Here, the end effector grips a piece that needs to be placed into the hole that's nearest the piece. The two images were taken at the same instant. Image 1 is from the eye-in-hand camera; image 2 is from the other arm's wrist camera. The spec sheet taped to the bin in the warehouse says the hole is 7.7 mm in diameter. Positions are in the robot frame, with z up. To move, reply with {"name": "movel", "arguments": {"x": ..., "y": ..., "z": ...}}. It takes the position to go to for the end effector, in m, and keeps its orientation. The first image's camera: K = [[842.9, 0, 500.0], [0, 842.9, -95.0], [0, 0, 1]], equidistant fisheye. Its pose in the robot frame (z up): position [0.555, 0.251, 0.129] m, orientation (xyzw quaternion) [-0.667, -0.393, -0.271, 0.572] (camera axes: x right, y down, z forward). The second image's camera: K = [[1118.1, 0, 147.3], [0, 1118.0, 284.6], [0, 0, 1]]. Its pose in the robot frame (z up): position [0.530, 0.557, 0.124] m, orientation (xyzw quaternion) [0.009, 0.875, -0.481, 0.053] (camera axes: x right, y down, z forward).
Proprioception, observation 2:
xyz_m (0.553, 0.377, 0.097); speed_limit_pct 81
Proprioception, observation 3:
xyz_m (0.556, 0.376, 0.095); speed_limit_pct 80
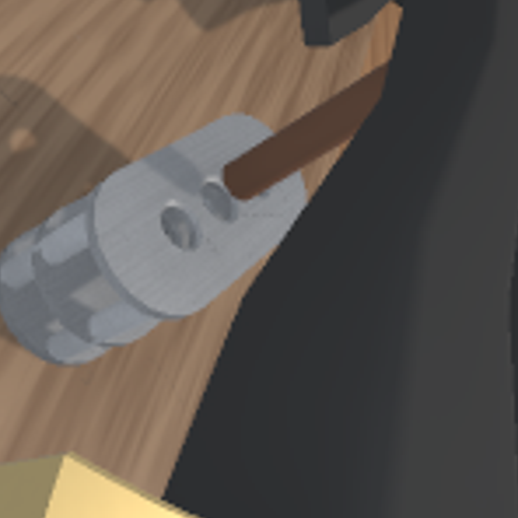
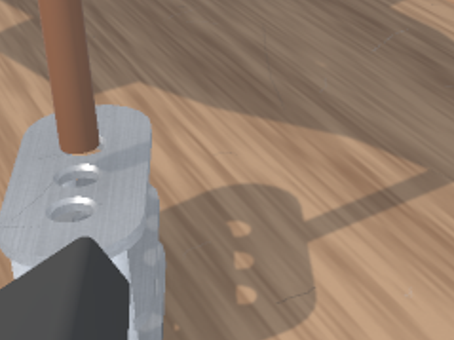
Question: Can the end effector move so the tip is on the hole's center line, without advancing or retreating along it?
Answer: {"name": "movel", "arguments": {"x": 0.557, "y": 0.377, "z": 0.095}}

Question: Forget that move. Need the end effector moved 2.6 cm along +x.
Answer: {"name": "movel", "arguments": {"x": 0.582, "y": 0.376, "z": 0.095}}
